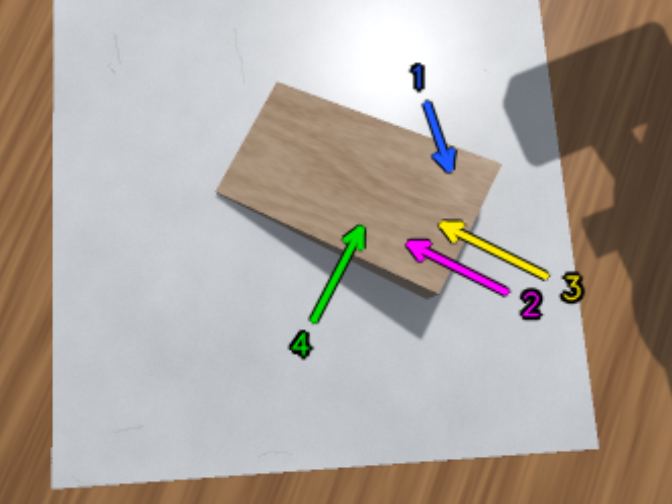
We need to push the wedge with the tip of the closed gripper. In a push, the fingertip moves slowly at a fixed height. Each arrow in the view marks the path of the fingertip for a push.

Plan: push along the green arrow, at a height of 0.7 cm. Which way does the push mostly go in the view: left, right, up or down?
up

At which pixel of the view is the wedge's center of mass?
(379, 197)

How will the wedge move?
It slides along with almost no turn.
